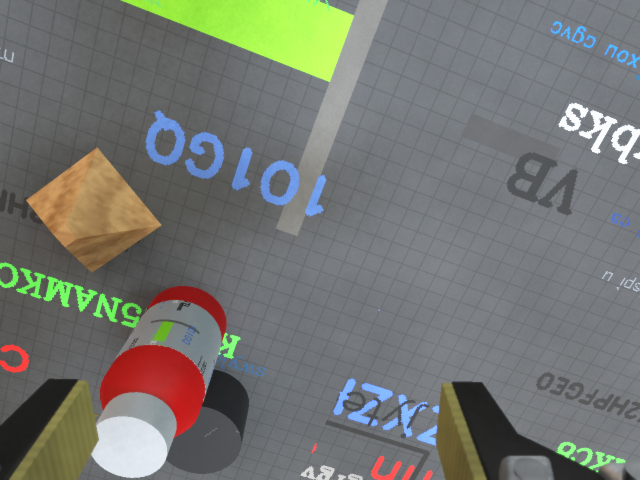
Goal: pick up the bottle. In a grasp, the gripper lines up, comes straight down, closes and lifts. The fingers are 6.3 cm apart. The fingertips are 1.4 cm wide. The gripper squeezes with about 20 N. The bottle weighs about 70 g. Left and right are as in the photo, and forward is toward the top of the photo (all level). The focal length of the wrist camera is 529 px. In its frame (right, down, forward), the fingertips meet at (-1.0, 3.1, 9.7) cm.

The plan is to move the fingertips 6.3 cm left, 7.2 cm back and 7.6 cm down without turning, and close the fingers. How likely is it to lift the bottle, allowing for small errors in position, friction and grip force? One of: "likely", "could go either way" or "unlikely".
likely
